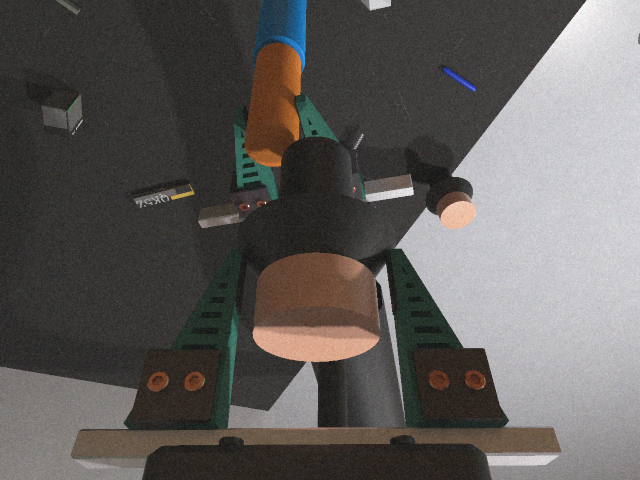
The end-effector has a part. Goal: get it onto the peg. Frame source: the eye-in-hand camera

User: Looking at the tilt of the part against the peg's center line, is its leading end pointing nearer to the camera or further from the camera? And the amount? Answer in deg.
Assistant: 0.0 degrees
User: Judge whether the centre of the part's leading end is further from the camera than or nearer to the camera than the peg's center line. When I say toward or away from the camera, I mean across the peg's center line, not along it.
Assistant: Nearer
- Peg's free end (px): (271,150)
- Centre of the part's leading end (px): (316,163)
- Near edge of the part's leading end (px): (318,135)
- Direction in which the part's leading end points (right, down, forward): [-0.01, -0.80, 0.61]
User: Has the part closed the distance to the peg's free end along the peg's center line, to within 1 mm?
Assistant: No
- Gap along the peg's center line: 9.1 mm
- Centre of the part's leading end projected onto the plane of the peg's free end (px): (316,146)
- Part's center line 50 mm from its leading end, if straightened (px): (316,284)
